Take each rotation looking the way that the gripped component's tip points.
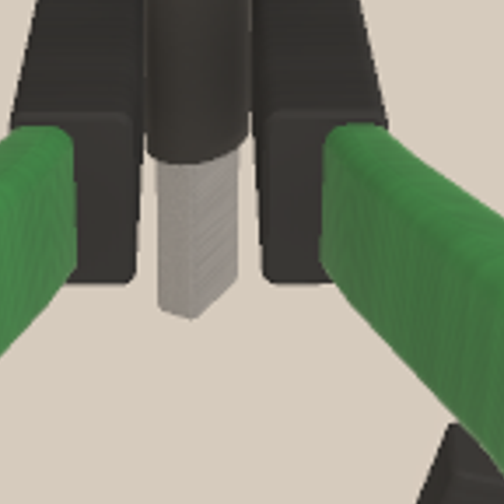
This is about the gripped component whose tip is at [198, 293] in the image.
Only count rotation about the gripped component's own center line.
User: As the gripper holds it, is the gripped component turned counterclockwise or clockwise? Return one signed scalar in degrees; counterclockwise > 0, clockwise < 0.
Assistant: -30
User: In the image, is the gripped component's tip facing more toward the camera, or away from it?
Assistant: away
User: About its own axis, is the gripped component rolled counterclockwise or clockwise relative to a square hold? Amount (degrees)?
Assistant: clockwise, 30°
